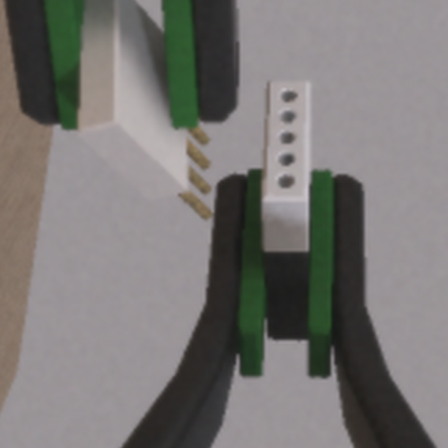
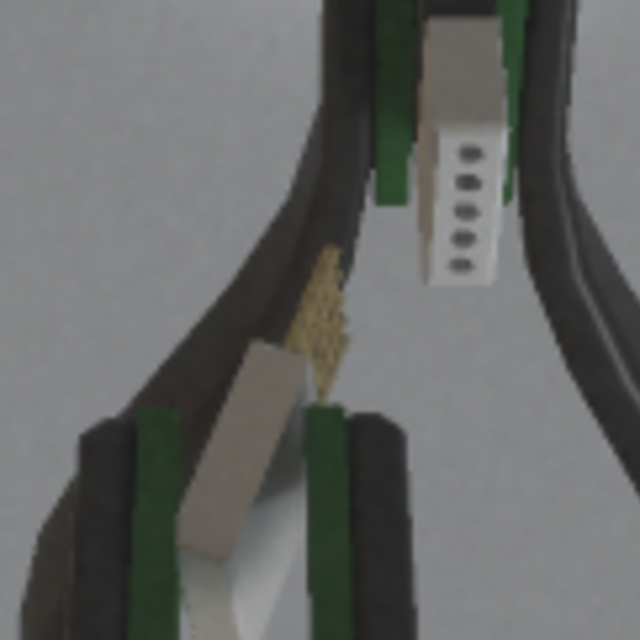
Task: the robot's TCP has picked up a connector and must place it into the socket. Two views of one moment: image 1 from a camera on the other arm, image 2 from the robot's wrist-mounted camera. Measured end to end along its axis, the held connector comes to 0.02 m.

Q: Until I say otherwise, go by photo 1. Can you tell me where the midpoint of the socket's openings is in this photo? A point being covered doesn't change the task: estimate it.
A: [286, 136]

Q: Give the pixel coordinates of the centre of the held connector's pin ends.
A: [205, 164]

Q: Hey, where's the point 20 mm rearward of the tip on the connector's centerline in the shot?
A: [99, 57]

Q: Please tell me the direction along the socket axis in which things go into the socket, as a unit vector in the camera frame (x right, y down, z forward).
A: [0.00, 0.69, 0.72]

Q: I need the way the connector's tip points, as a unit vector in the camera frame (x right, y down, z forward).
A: [0.37, 0.53, 0.77]

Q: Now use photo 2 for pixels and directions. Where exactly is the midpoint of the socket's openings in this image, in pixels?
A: [464, 212]

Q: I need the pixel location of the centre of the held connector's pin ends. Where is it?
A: [338, 294]

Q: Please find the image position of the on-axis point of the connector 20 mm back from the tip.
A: [211, 599]

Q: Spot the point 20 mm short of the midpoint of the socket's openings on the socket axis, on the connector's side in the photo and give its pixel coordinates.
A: [486, 509]

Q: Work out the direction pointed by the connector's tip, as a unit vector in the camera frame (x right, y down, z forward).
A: [0.35, -0.80, 0.49]

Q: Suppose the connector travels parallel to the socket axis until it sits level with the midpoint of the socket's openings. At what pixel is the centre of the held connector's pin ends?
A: [337, 266]

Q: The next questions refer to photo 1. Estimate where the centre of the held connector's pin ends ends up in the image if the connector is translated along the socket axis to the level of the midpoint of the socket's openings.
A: [206, 178]

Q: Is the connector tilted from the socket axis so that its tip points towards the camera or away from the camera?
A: Away

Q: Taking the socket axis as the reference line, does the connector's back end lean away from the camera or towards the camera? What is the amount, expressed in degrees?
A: Towards, 8°

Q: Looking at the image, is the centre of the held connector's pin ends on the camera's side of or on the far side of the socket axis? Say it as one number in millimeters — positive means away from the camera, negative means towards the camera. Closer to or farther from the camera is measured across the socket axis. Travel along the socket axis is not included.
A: -4

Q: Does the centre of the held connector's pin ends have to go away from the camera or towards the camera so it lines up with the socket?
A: Away

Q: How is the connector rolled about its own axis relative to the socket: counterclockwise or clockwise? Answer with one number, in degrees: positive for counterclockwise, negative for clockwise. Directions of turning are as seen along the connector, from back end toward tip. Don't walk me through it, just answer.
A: 3

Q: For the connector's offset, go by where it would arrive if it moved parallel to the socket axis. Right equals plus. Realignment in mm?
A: 8 mm

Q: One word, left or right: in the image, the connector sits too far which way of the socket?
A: left

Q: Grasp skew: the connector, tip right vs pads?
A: Yes

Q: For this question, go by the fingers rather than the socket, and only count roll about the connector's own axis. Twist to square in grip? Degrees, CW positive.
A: +4°

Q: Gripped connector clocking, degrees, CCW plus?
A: +4°

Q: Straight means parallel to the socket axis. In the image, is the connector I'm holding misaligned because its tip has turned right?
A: Yes

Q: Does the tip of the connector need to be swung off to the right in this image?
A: No.
